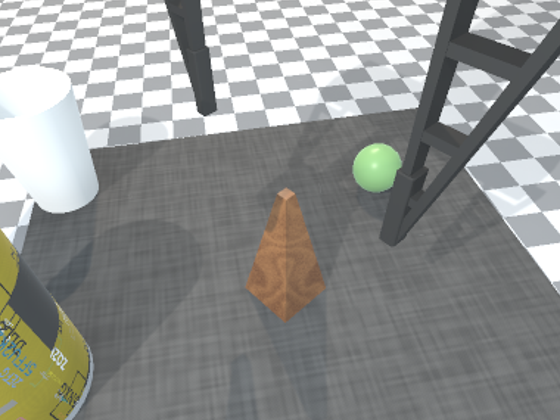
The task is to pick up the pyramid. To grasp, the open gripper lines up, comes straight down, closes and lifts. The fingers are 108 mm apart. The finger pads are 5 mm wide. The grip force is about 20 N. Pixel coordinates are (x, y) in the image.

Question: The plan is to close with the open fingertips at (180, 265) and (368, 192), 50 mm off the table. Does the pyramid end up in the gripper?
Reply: Yes
